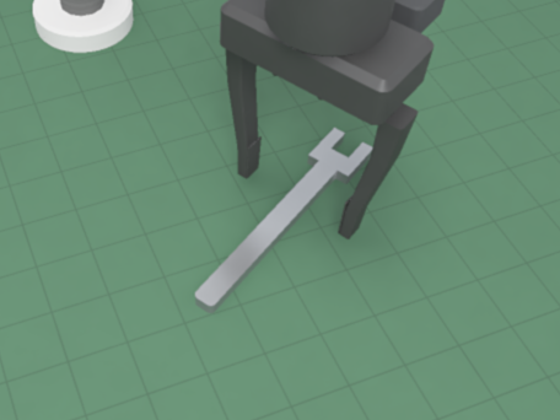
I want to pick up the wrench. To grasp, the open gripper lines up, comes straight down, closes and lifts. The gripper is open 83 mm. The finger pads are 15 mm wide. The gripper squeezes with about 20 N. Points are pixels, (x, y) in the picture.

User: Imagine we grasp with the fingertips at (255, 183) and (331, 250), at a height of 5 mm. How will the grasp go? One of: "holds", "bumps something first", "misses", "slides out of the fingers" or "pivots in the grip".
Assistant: holds
